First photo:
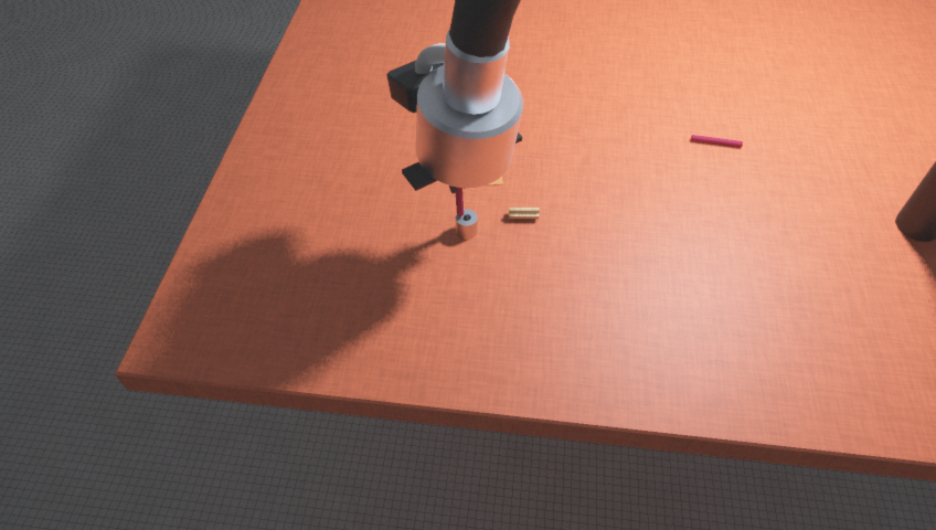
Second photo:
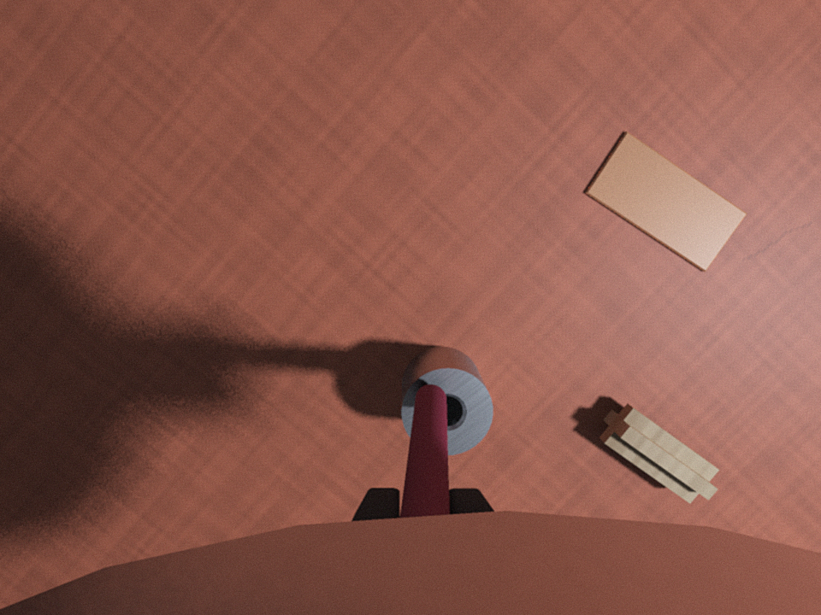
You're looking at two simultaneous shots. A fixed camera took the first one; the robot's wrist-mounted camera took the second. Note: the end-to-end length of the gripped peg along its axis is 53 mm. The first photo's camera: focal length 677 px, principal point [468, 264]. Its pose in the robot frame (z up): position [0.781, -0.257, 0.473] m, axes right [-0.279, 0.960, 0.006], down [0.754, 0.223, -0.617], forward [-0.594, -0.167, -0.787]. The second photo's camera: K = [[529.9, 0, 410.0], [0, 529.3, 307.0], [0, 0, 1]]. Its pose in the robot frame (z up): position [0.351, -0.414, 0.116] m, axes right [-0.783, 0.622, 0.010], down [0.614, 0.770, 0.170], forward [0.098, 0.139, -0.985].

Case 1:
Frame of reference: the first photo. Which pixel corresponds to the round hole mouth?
[466, 217]
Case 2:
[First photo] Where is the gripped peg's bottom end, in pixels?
[460, 214]
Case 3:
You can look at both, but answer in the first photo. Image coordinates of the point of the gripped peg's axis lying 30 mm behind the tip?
[459, 193]
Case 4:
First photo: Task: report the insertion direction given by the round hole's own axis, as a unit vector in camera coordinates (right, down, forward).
[-0.01, 0.62, 0.79]
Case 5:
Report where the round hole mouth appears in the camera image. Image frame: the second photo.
[447, 412]
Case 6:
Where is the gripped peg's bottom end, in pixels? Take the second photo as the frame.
[430, 398]
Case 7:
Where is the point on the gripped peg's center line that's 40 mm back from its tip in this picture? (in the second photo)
[425, 499]
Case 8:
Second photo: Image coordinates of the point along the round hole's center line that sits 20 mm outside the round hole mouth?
[455, 451]
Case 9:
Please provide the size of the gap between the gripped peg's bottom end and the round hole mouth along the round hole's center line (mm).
3.0 mm
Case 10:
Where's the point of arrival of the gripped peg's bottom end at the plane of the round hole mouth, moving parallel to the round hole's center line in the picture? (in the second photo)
[430, 394]
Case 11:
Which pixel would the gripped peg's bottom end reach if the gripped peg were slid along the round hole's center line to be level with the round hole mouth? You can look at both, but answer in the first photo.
[460, 216]
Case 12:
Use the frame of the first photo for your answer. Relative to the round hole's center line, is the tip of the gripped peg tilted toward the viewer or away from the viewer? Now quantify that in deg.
Away, 3.5°
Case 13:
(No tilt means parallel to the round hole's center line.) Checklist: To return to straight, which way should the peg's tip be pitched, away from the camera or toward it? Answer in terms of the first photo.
The tip should be pitched 3.5° toward the camera.
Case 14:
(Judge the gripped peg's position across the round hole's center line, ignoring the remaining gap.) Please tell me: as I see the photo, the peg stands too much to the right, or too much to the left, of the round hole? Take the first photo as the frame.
Too much to the left
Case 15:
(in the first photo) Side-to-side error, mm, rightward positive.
-5.7 mm
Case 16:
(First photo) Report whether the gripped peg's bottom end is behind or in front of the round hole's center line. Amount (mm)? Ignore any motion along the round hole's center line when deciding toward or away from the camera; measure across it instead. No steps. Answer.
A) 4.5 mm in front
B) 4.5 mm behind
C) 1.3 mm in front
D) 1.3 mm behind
D
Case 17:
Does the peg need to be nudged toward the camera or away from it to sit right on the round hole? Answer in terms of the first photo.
Toward it
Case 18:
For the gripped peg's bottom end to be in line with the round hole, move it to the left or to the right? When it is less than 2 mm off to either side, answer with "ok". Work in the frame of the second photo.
Right
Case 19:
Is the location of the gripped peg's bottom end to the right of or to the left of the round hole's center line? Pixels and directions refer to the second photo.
Left
